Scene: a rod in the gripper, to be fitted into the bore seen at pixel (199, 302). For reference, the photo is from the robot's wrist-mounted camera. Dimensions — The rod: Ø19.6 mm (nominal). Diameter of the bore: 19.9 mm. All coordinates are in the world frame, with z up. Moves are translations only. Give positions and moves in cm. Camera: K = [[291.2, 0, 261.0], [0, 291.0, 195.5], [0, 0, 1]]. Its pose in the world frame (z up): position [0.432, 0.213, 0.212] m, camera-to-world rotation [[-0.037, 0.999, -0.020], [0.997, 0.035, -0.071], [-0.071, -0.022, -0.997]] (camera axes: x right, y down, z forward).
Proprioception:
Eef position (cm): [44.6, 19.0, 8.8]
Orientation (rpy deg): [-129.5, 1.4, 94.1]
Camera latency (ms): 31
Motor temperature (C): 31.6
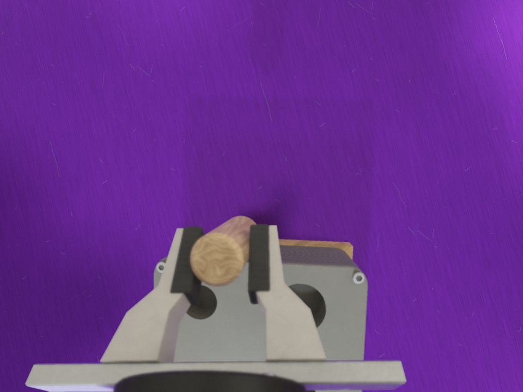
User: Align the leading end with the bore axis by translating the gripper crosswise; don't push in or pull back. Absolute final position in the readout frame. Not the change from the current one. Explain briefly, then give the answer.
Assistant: Now at [44.6, 19.0, 8.8]
Move by [4.0, -2.3, -0.3]
x: 44.6 + 4.0 = 48.6
y: 19.0 - 2.3 = 16.7
z: 8.8 - 0.3 = 8.5
So: [48.6, 16.7, 8.5]
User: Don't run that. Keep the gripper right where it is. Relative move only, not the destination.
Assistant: [0.0, 0.0, 0.0]
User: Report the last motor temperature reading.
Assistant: 31.6 C
